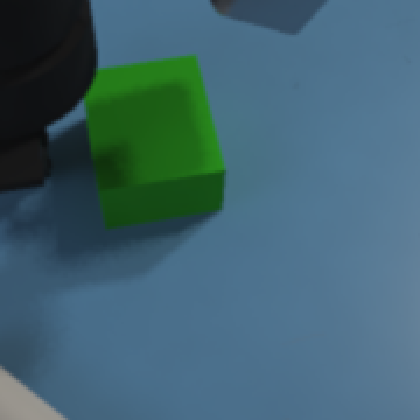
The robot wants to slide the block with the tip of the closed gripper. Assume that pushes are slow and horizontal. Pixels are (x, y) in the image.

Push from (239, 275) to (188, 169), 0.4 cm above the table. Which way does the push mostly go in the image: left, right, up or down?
up

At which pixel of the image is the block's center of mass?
(151, 141)

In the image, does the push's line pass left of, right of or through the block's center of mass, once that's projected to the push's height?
Right of it

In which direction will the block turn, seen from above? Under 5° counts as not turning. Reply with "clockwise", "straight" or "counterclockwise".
counterclockwise
